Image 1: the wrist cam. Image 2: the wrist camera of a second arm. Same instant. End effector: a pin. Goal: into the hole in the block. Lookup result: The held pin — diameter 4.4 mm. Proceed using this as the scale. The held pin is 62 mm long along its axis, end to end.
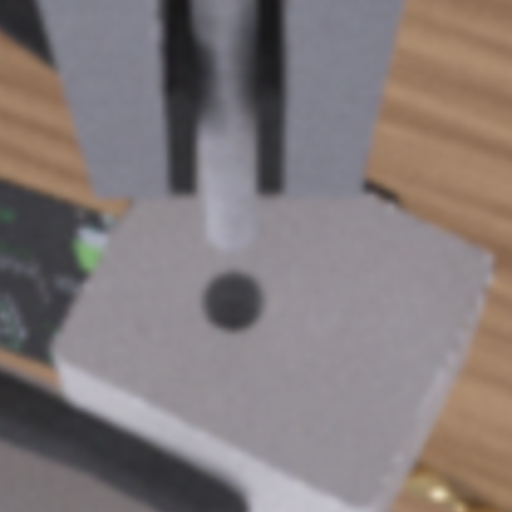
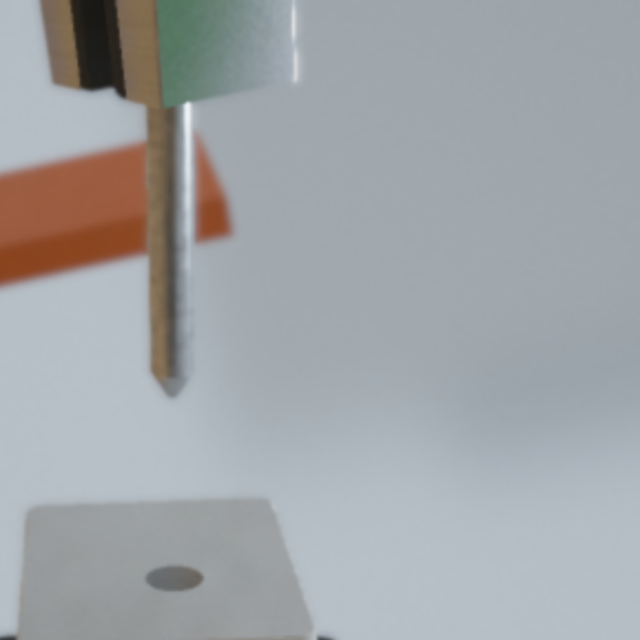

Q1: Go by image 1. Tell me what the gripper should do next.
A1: It's lined up and straight, so guide it straight in.
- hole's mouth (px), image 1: [233, 301]
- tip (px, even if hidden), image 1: [231, 236]
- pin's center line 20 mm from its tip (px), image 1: [228, 158]
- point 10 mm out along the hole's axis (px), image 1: [232, 270]
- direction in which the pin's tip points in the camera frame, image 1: [0.00, 0.22, 0.98]
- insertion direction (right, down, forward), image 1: [0.00, 0.22, 0.98]
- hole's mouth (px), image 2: [174, 578]
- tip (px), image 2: [172, 396]
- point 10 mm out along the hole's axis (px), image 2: [173, 489]
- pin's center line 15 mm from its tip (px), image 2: [171, 245]
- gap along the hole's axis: 19.9 mm
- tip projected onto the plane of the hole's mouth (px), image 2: [174, 578]
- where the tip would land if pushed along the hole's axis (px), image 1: [233, 301]
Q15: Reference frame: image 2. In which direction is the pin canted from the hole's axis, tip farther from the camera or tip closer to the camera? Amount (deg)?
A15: 0°
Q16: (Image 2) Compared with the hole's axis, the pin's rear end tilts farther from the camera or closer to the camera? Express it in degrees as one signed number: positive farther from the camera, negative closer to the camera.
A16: 0
